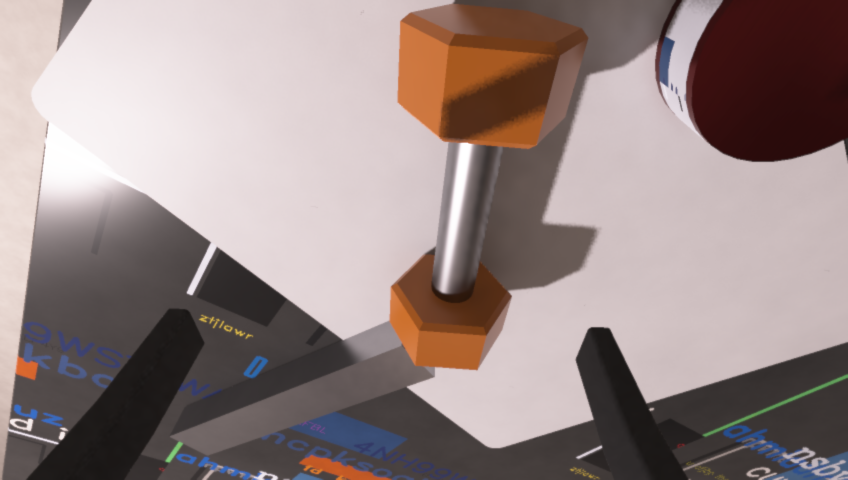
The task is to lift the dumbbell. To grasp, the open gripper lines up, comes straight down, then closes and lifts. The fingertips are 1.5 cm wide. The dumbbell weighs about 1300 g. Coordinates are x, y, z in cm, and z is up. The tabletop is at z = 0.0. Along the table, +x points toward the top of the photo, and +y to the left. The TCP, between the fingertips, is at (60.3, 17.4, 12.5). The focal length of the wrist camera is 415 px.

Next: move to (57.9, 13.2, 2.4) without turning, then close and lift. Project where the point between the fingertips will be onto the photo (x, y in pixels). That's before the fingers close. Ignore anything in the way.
(494, 207)

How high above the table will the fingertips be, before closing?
2.4 cm

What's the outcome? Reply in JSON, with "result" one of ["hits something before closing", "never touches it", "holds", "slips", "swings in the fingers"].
{"result": "holds"}
